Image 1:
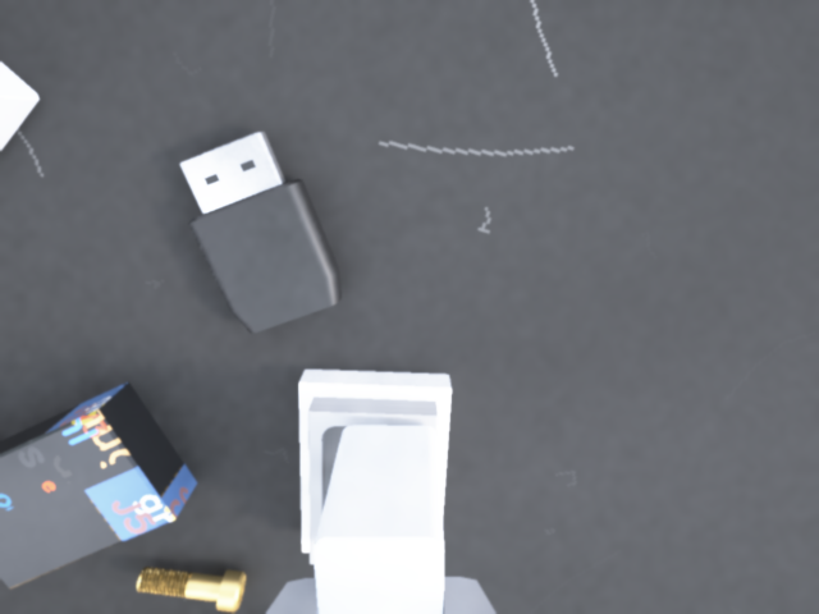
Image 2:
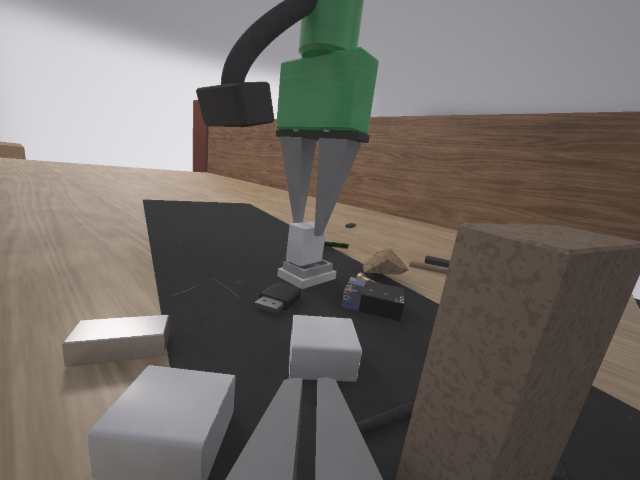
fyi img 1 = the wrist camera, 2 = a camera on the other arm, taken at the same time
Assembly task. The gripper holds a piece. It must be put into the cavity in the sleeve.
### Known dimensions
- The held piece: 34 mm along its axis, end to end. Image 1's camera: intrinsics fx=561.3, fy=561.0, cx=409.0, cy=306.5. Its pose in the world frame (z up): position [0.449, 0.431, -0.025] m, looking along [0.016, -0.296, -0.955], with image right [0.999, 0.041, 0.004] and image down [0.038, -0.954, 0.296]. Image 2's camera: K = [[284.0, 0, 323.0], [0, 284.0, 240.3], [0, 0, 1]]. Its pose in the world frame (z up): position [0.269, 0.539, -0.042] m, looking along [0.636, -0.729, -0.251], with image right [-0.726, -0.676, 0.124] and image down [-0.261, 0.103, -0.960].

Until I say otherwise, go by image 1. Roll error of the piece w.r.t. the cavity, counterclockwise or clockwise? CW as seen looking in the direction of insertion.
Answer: Counterclockwise
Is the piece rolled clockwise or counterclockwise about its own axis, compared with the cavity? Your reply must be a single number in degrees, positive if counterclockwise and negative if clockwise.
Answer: 3
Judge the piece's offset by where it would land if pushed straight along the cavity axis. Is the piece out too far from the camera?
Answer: No
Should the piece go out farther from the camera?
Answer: Yes
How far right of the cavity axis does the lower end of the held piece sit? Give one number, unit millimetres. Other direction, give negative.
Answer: 4.1
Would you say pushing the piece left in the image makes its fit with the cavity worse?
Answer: No
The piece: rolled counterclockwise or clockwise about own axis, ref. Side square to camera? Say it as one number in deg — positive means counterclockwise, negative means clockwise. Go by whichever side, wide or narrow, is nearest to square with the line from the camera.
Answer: 5
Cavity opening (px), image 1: [371, 494]
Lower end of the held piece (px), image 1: [390, 489]
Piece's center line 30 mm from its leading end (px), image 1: [381, 599]
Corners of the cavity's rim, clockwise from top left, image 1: [321, 425], [423, 428], [416, 558], [322, 555]
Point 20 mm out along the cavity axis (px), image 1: [364, 560]
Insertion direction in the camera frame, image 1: [0.00, -0.30, 0.96]
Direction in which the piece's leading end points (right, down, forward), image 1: [0.01, -0.30, 0.96]
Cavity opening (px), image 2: [308, 262]
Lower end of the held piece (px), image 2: [304, 260]
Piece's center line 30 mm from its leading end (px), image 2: [307, 229]
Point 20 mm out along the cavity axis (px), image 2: [311, 242]
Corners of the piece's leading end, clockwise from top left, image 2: [284, 259], [307, 254], [322, 260], [299, 266]
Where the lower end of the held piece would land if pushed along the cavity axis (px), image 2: [303, 261]
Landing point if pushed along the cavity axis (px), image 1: [390, 485]
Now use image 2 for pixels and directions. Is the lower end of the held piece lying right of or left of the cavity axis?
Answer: Left
